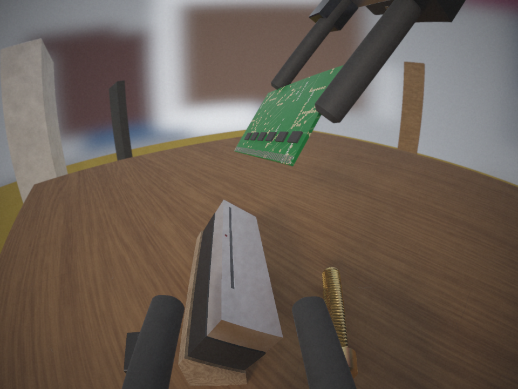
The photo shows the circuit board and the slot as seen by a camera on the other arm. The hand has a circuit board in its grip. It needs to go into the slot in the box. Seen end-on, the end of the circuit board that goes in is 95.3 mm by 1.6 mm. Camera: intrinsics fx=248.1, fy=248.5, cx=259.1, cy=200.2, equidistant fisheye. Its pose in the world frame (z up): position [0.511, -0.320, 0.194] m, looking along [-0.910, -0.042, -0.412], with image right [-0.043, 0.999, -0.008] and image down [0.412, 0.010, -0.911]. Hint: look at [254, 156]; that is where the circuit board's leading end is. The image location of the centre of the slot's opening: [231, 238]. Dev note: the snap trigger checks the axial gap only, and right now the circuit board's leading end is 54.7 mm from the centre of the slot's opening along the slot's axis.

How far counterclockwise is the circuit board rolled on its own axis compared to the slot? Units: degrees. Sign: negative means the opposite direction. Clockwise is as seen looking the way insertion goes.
+6

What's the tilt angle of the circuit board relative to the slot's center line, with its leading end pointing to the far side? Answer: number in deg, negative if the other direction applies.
-14

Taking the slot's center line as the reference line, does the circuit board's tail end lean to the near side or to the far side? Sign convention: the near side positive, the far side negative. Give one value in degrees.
-14

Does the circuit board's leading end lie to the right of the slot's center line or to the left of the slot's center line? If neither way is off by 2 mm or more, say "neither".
Left

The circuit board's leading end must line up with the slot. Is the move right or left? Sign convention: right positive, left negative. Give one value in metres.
+0.0163

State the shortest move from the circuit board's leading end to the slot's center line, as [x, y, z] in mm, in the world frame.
[-2.8, 13.9, -9.6]

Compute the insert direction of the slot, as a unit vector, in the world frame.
[0.09, -0.55, -0.83]

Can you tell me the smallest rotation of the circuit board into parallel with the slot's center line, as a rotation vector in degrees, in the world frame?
[-3, 12, -8]

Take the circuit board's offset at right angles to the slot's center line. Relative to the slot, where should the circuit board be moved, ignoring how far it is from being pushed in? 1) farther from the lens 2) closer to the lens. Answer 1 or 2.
1

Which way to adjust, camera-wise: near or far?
Far.

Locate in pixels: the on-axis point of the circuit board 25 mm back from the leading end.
[275, 120]

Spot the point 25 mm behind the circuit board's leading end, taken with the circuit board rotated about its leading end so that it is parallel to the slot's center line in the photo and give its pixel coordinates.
[278, 120]

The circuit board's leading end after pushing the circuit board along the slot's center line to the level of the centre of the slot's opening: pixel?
[208, 227]
